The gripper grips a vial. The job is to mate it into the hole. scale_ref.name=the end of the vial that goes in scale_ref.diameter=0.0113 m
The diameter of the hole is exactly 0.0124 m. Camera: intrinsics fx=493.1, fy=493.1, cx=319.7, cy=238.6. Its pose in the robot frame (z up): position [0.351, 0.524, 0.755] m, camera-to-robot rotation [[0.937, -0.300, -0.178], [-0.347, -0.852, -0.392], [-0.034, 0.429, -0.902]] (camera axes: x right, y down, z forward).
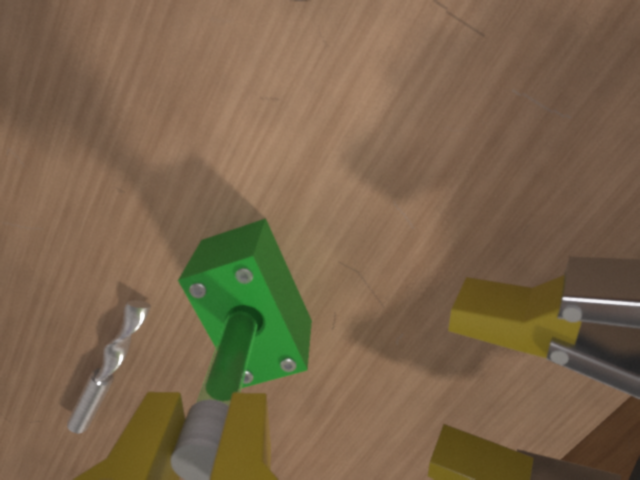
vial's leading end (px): [241, 323]
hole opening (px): [245, 321]
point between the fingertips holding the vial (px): [210, 421]
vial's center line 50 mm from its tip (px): [207, 434]
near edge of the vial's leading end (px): [244, 312]
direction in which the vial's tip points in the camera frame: [0.03, -0.43, 0.90]
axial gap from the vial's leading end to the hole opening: 1.5 mm
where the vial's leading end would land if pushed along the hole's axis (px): [242, 321]
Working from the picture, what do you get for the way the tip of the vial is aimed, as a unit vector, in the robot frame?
[0.00, 0.00, -1.00]
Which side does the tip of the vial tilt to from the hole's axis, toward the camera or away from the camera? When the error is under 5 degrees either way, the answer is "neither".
neither
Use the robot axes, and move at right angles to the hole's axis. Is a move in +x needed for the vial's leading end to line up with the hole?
yes
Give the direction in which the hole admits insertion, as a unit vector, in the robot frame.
[0.00, 0.00, -1.00]
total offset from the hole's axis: 1.1 mm
